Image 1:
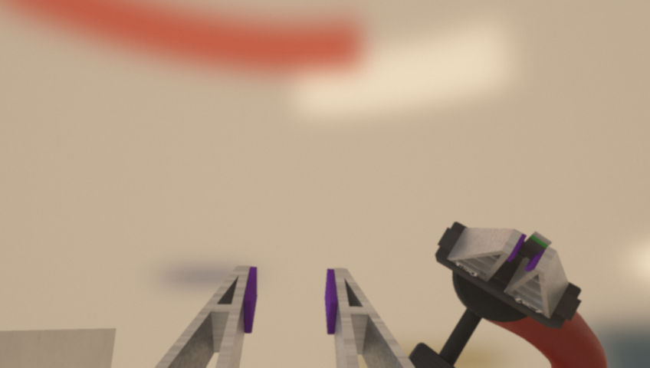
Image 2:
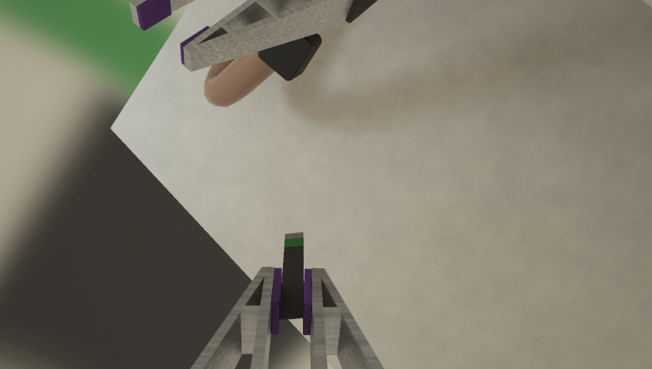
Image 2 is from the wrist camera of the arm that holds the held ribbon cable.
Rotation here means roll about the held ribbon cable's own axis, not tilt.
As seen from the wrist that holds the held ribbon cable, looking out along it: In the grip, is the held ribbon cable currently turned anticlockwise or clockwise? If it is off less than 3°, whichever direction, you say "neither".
Anticlockwise
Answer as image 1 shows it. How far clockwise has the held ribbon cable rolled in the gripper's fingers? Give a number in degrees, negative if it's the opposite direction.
9
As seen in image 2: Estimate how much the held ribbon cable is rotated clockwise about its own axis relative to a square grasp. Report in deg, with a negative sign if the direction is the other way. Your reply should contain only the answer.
-9
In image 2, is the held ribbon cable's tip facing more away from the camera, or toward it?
Away
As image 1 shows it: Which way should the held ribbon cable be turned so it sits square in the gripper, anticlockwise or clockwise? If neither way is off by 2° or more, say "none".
Anticlockwise
